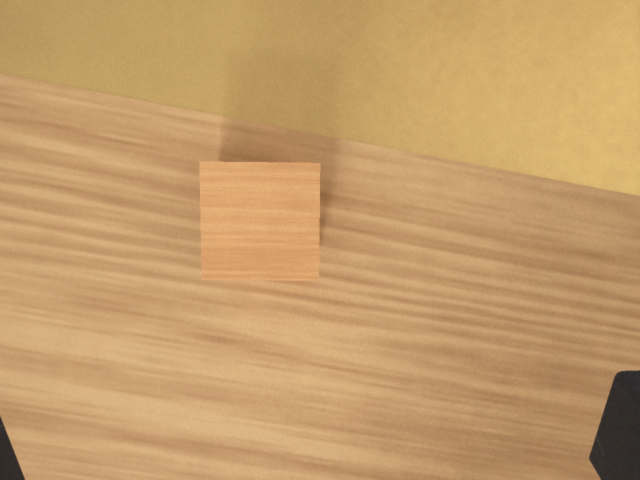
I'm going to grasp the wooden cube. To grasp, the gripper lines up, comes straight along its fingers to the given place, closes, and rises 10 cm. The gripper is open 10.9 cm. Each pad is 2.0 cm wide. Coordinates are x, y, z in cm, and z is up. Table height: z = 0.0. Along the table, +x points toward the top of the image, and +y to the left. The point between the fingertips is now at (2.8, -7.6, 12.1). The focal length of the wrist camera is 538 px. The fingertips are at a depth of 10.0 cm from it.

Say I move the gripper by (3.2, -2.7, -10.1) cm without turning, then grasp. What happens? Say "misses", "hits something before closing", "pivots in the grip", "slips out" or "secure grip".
hits something before closing

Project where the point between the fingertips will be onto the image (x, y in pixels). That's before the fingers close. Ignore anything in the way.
(380, 212)

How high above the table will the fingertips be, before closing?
2.0 cm

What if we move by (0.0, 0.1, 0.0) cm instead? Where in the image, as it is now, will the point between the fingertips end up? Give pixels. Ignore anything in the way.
(304, 428)
